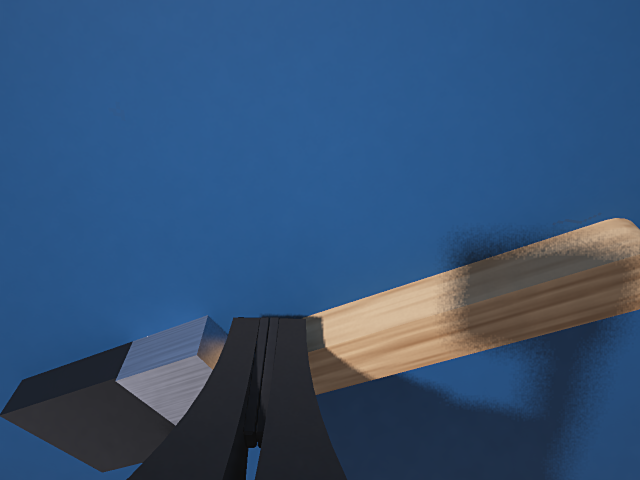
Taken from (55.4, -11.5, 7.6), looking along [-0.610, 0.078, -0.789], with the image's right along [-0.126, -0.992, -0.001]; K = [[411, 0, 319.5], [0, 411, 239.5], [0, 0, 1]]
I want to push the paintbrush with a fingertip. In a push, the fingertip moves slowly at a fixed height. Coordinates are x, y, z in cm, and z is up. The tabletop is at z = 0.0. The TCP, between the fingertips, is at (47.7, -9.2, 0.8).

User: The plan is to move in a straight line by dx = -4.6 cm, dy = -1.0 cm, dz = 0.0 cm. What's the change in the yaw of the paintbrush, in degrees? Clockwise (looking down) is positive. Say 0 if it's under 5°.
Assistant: 30

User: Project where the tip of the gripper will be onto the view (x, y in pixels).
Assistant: (329, 417)

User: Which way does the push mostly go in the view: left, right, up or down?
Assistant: down

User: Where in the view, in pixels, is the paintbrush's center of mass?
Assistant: (248, 375)

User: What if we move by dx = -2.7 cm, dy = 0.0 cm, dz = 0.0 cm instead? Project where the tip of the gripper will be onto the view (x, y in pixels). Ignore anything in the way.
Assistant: (288, 385)
